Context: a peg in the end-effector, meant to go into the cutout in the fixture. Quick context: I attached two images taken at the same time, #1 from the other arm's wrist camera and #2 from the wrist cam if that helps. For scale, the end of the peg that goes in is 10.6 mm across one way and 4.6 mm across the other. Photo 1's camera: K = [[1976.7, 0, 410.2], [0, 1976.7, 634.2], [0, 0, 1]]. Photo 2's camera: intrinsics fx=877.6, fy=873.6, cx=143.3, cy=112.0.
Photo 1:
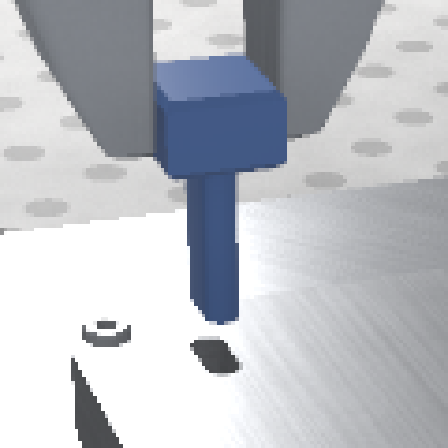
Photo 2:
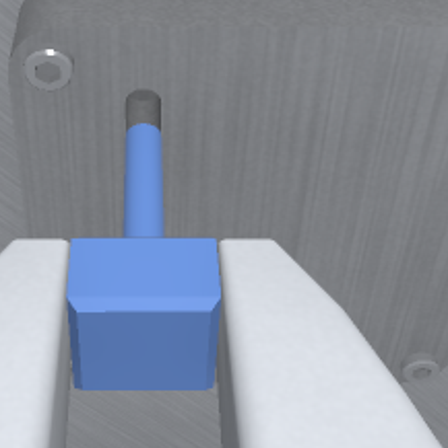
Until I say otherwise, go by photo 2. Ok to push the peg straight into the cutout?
Yes. It's lined up and straight, so push it straight in.
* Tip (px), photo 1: (214, 305)
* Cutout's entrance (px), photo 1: (215, 355)
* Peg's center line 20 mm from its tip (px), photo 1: (210, 157)
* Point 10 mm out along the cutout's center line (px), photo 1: (213, 285)
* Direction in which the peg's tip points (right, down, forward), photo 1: [-0.03, 0.81, 0.59]
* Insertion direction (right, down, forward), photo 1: [-0.03, 0.81, 0.59]
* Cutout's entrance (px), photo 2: (143, 121)
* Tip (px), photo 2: (143, 155)
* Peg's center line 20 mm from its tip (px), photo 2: (143, 275)
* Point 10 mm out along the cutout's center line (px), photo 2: (143, 171)
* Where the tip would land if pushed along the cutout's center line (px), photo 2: (143, 120)
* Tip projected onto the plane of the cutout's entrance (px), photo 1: (215, 355)
